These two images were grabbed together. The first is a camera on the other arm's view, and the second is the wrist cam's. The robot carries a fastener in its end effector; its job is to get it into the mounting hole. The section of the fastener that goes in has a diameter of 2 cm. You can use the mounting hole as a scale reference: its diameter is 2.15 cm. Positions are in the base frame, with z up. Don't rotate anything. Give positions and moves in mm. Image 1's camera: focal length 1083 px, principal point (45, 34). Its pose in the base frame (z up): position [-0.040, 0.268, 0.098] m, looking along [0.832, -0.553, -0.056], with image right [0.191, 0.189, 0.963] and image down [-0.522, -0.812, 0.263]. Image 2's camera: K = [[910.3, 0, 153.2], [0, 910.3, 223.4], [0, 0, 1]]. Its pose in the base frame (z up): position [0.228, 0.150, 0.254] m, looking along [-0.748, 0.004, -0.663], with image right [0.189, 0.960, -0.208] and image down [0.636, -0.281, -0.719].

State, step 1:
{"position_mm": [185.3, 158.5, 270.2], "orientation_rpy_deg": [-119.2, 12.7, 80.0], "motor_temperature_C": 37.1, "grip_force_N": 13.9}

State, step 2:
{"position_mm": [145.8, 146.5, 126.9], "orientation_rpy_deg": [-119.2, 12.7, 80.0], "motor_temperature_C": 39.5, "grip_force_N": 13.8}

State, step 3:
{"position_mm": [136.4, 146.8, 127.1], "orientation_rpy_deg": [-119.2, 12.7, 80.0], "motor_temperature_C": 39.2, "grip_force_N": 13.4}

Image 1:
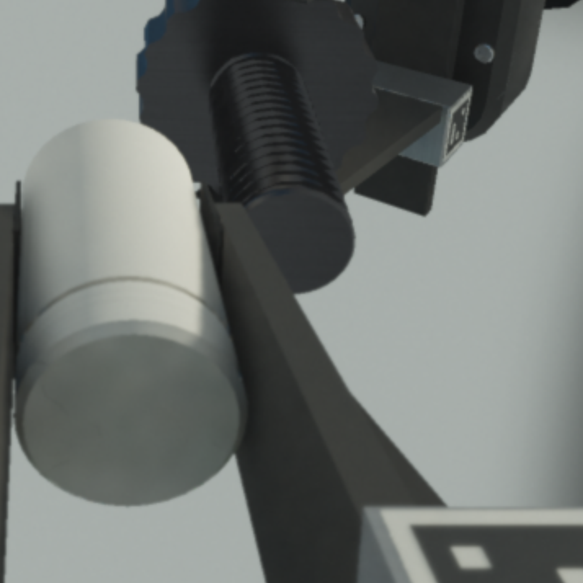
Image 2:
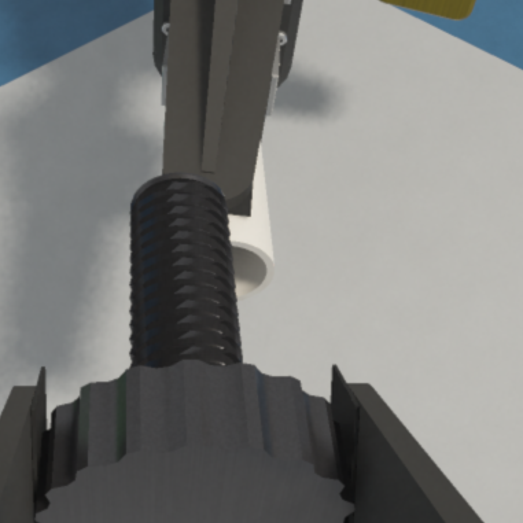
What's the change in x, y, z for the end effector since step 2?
[-9.4, 0.3, 0.2]
